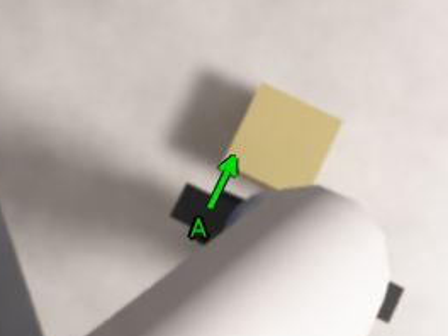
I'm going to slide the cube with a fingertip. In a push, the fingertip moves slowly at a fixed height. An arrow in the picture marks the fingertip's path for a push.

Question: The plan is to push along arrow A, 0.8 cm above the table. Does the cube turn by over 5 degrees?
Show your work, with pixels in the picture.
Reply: The push goes from [210, 206] to [233, 158].
In the picture, it goes mostly up.
The center of mass is at [280, 145].
The push's line passes left of the center of mass.
Pushing up, left of the center of mass, turns it clockwise.
Answer: Yes
